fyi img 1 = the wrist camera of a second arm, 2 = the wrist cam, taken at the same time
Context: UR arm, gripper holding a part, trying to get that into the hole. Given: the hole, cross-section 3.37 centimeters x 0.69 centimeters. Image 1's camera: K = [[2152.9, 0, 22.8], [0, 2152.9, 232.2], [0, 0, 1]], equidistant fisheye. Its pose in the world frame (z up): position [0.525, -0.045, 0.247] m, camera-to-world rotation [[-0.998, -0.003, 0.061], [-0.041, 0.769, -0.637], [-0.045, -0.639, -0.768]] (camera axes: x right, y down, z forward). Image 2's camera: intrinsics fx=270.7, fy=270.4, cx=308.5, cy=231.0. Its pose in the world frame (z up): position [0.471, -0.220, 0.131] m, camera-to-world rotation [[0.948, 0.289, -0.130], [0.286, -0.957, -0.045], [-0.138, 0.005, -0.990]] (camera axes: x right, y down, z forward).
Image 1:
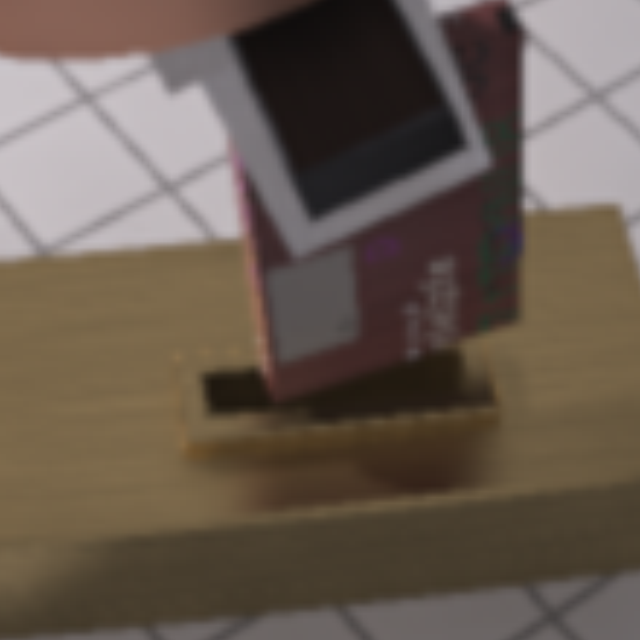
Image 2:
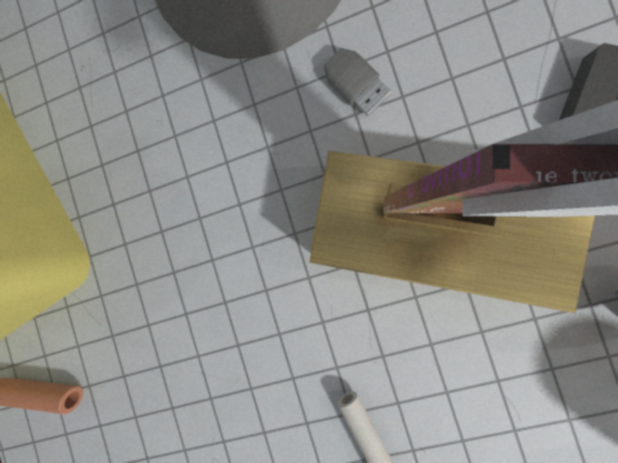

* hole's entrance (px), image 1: (336, 381)
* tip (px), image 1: (391, 345)
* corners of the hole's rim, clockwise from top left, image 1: (200, 372), (461, 346), (472, 390), (207, 417)
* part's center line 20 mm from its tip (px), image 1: (385, 250)
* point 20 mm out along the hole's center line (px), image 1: (348, 282)
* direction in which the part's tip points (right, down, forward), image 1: [0.17, 0.60, 0.78]
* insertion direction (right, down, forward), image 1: [0.05, 0.64, 0.77]
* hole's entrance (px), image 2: (445, 208)
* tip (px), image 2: (431, 204)
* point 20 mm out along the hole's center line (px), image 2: (471, 203)
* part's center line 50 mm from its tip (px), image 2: (580, 170)
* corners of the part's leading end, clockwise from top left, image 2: (383, 196), (479, 197), (479, 213), (383, 212)
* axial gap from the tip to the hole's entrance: 6 mm
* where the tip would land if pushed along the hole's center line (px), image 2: (426, 206)
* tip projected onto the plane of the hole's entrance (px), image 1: (387, 375)
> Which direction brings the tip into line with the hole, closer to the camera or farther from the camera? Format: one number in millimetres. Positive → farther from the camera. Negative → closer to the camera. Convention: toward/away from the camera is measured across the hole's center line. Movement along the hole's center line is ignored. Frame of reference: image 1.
-2
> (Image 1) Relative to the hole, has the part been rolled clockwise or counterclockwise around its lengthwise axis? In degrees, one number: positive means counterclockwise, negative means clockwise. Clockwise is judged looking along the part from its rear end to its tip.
10
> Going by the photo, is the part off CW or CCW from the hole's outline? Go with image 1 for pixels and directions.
It's off 10° CCW.
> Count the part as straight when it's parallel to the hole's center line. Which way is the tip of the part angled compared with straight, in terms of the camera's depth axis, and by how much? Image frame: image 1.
Away from the camera, 4°
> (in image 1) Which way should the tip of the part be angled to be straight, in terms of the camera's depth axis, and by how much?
Toward the camera, 4°
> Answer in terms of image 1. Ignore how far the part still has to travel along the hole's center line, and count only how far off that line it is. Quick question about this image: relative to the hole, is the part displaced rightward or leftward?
It's displaced rightward.
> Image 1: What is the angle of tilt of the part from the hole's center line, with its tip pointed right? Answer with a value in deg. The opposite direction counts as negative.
7
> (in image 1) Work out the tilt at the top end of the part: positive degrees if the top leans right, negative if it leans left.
-7°
